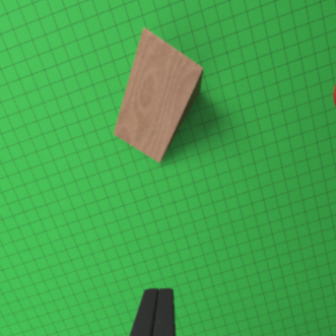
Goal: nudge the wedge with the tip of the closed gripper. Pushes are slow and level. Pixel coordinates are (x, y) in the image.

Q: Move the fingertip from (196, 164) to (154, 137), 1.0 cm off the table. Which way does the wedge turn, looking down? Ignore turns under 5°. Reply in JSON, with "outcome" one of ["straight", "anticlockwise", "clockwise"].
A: {"outcome": "clockwise"}
